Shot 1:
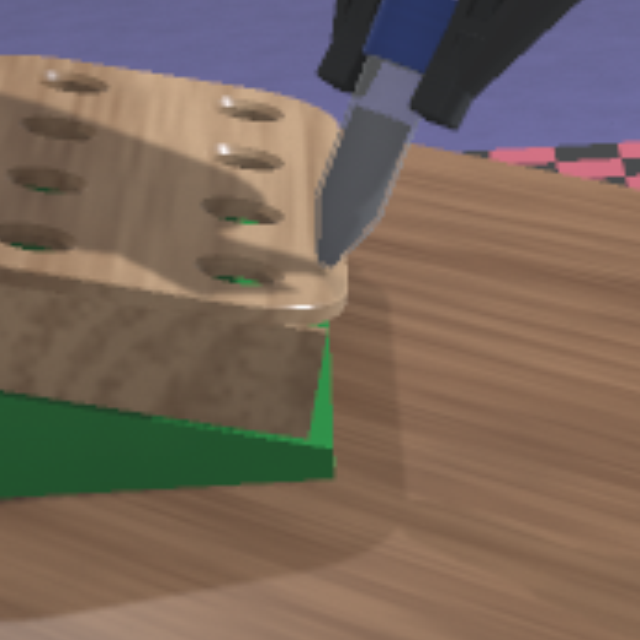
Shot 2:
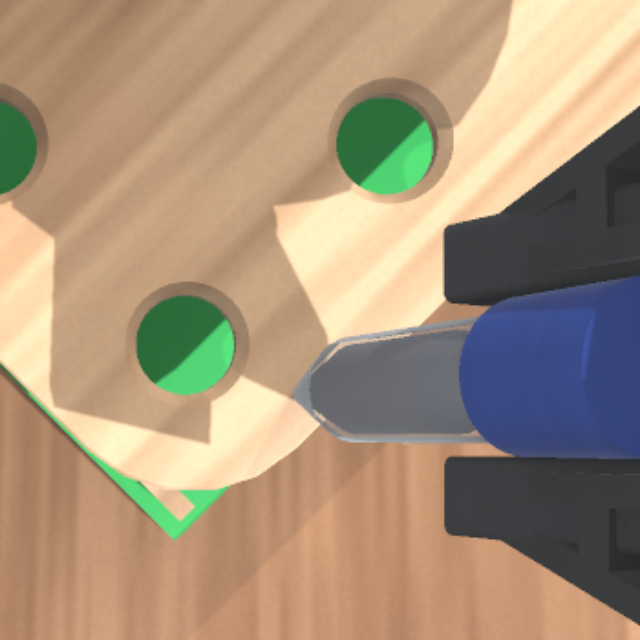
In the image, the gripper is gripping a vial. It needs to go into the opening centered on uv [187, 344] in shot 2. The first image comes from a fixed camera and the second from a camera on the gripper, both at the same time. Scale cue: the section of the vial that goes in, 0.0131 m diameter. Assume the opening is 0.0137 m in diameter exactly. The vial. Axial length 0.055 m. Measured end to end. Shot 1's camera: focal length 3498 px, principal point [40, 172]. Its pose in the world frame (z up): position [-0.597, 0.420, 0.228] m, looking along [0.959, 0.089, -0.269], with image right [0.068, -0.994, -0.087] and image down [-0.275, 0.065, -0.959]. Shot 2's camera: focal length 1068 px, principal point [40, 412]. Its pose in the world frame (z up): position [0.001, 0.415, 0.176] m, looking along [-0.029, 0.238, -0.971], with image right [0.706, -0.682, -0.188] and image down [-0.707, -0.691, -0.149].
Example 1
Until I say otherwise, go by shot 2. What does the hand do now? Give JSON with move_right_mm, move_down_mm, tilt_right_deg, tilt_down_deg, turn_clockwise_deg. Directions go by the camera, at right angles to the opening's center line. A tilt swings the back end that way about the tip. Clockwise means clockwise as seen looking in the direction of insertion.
{"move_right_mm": -15.5, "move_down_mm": -6.6, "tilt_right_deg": -19, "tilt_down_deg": 2, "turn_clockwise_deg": 0}
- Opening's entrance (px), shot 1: [239, 270]
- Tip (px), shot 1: [323, 267]
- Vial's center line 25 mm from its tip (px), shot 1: [372, 142]
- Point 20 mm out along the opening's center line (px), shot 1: [256, 167]
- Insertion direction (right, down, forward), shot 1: [-0.14, 0.95, 0.28]
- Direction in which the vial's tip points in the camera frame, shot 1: [-0.36, 0.93, 0.02]
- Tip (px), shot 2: [304, 393]
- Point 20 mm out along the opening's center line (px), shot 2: [206, 335]
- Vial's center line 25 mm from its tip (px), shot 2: [425, 384]
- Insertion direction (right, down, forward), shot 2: [0.03, -0.01, 1.00]
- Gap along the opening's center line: 1.0 mm
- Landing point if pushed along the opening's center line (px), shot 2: [302, 393]
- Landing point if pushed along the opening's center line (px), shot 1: [323, 273]
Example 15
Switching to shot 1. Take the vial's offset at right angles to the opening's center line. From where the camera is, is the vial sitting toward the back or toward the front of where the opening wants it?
back
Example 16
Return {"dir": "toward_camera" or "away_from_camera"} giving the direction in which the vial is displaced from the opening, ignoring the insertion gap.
{"dir": "away_from_camera"}
